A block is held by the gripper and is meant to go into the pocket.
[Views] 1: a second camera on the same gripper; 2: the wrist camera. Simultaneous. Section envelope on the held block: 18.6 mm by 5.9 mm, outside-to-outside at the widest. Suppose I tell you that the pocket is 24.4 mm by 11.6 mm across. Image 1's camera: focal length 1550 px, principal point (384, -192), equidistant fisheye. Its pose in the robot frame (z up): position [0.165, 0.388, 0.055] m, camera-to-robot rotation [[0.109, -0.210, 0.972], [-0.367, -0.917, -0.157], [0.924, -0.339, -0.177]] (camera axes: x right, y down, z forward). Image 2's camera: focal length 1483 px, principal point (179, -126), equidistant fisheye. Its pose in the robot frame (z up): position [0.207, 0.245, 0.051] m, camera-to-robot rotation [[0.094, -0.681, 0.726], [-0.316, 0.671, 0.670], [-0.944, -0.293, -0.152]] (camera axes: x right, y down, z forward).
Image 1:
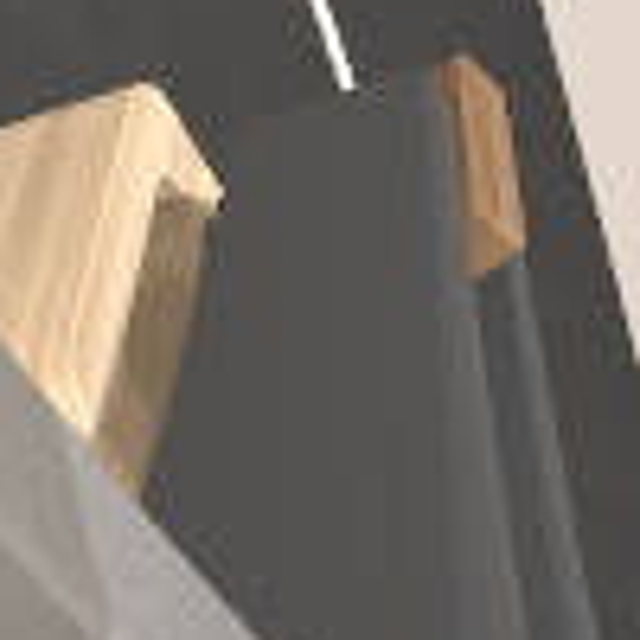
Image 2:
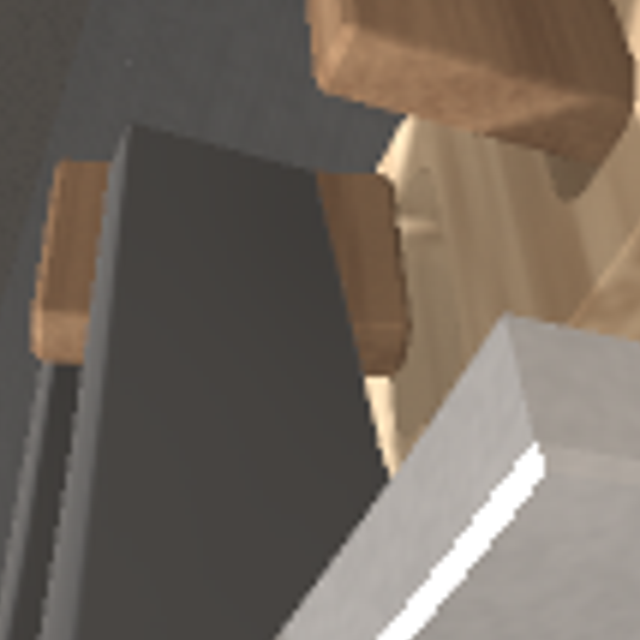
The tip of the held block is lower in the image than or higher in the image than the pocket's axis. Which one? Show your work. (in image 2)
Leading end at (398, 271), pocket at (415, 297)
Gap along the axis ≈ 2.5 mm
Pushed straight in, it lands at (426, 277)
Its miss has a component of 21.7 px toward the top of the picture
Scale that way ≈ 12.37 px/mm
Offset = 21.7 / 12.37 = 1.8 mm
Answer: higher
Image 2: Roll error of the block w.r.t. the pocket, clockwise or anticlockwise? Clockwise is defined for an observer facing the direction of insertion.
anticlockwise
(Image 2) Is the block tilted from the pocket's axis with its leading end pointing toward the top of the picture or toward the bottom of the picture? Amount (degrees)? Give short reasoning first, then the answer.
Leading end at (398, 271)
20 mm back along its center line: (146, 261)
If it were straight, that would be at (159, 211)
The difference has a component of 53.0 px toward the bottom of the picture
At about 12.8 px/mm, that's 53.0 / 12.8 = 4.1 mm
Its back end leans asin(4.1 / 20) = 12° that way, so its leading end points toward the top of the picture
Answer: up, 12°
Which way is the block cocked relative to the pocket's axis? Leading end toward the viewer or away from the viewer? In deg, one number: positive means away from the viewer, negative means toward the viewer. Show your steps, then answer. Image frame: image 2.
If it were straight, the block would be seen about 69° from end-on
It's seen about 82° from end-on
Its back end leans 82 - 69 = 13° away from the viewer, so its leading end points toward the viewer
Answer: -13
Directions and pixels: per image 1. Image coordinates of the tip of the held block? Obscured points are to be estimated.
(216, 318)
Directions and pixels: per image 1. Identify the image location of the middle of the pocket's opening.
(175, 307)
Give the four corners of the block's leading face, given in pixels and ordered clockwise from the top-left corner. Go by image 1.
(203, 231), (239, 261), (230, 412), (189, 382)
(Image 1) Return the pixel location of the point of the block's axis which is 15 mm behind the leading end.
(359, 229)
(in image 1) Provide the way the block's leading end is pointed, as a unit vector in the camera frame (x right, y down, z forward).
[-0.77, 0.58, 0.27]
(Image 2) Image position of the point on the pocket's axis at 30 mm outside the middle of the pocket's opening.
(56, 207)
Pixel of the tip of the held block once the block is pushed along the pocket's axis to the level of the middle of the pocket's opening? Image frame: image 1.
(188, 325)
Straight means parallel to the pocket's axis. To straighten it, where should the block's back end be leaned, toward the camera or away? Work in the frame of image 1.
It should be leaned away from the camera.
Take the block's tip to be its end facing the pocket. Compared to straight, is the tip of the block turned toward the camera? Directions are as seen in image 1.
No
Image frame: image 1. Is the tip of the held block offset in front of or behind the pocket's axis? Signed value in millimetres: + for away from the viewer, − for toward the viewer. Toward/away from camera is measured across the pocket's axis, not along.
1.5
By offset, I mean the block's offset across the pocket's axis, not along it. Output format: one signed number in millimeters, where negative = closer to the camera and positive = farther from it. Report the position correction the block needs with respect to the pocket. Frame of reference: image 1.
-1.5
